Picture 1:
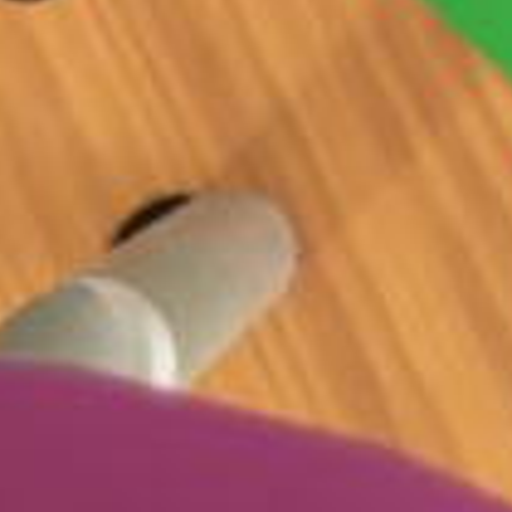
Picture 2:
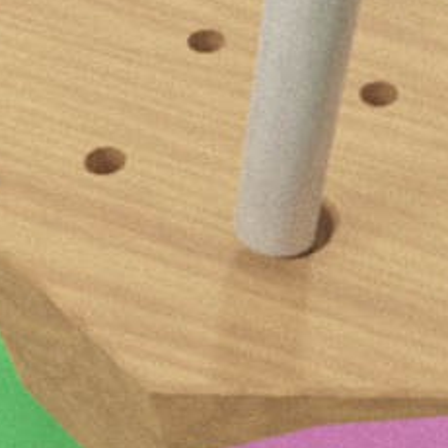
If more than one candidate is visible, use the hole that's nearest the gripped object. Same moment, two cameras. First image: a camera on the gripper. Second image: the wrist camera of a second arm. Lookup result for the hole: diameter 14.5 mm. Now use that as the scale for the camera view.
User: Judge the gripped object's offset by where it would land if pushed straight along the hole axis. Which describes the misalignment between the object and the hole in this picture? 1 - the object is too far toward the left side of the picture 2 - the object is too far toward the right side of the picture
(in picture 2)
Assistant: 1
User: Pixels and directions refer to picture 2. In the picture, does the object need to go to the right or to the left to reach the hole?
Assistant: It needs to go to the right.
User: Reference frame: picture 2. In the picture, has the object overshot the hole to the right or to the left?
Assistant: It has overshot to the left.
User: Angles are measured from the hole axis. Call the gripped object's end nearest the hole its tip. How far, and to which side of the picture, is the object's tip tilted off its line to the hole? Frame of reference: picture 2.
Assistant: 14° to the left
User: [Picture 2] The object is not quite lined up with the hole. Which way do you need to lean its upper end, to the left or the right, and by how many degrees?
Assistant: To the left, 14°
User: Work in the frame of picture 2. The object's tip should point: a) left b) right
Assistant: b
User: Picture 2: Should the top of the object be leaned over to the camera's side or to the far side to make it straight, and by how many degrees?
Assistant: To the camera's side, 7 degrees.
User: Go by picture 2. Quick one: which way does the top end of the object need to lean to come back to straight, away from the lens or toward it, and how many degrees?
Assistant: Toward the lens, 7°
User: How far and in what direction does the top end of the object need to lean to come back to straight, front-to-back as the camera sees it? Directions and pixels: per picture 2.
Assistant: 7° toward the camera
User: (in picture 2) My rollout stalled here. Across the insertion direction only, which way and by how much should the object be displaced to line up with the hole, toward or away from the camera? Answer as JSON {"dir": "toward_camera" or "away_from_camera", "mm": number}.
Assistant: {"dir": "away_from_camera", "mm": 4.3}
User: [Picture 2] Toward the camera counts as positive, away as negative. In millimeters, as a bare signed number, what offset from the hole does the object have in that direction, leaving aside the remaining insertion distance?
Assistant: 4.3
